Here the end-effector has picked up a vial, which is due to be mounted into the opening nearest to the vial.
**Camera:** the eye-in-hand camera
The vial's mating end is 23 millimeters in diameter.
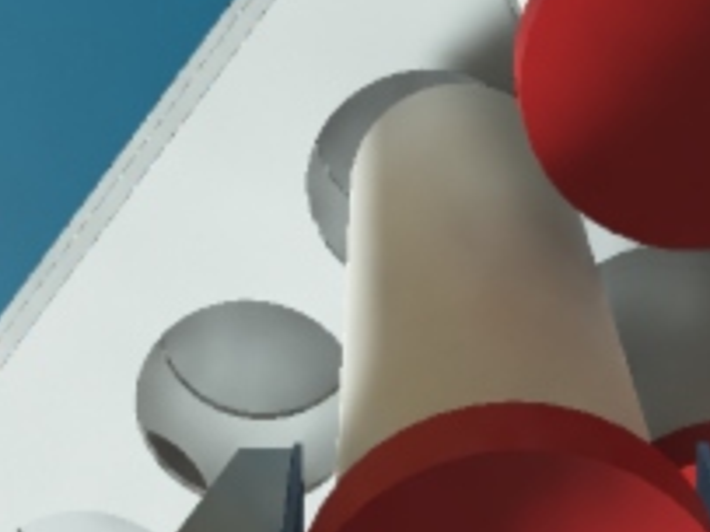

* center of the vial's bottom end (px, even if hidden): x=458, y=185
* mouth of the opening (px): x=426, y=185
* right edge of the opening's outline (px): x=545, y=173
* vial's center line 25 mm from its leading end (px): x=468, y=265
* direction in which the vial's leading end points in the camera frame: [0.00, -0.34, 0.94]
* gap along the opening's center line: 0 mm
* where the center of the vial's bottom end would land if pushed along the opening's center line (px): x=458, y=184
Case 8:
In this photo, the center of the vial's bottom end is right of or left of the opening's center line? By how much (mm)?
3 mm right
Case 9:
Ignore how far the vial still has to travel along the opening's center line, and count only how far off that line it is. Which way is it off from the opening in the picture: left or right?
Right
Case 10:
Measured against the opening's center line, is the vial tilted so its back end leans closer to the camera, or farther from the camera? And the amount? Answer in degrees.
1 deg closer
